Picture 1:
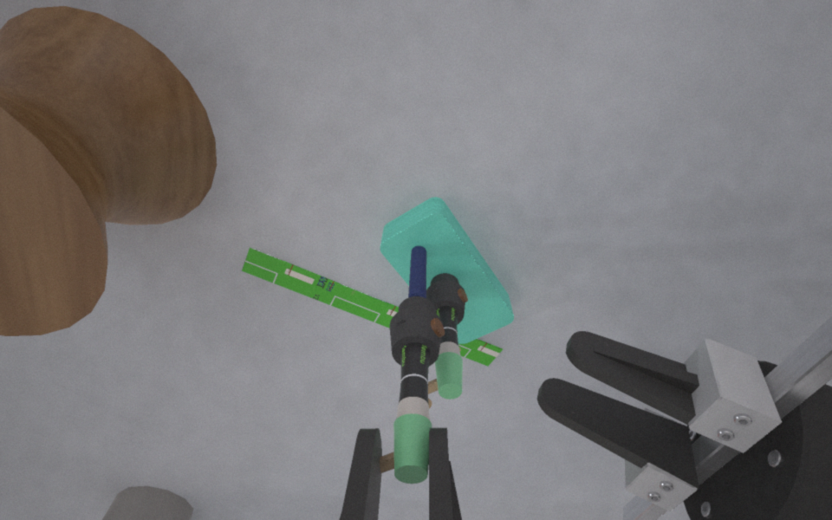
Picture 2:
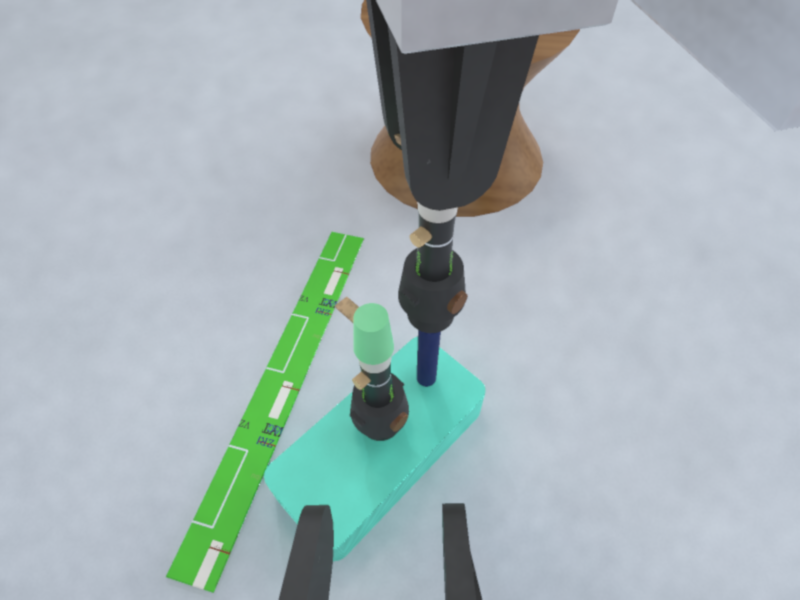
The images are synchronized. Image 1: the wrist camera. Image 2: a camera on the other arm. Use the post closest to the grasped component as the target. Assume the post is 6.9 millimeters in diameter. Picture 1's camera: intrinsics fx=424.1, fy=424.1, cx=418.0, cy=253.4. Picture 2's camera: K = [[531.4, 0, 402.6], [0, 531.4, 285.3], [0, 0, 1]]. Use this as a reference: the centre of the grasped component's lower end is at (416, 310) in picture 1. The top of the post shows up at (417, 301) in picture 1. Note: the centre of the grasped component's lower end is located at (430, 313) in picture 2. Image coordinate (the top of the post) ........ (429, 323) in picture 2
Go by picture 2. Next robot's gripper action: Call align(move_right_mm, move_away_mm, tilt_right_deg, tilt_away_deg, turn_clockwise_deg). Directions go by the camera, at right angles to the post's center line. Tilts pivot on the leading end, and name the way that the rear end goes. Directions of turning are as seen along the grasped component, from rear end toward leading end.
align(0.0, 0.0, 0, 0, 0)
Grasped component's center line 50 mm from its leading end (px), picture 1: (412, 435)
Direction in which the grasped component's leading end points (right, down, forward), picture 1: [0.02, -0.55, 0.84]
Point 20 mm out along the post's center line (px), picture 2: (432, 281)
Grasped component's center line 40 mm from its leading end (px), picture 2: (437, 212)
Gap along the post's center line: 5 mm
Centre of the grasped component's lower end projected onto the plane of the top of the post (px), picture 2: (430, 323)
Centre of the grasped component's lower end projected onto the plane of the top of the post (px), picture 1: (417, 301)

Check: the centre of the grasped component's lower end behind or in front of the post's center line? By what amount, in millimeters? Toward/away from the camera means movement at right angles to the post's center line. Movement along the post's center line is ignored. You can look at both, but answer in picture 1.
0 mm
